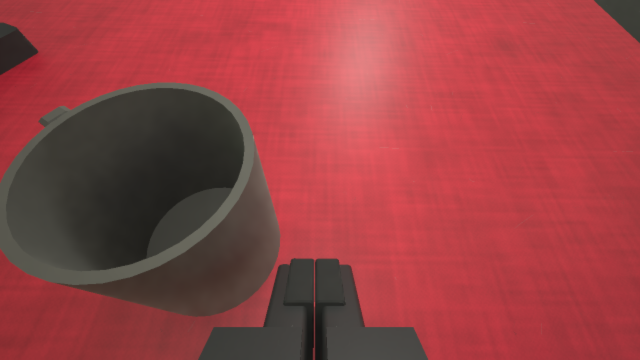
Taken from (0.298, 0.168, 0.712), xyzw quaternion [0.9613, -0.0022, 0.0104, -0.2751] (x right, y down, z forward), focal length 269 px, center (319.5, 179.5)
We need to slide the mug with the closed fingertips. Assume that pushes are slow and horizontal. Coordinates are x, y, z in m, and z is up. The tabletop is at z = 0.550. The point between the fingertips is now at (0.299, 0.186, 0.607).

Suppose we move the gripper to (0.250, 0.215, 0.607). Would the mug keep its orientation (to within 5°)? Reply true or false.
true

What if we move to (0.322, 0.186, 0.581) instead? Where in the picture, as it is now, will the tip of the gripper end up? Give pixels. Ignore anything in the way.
(365, 299)
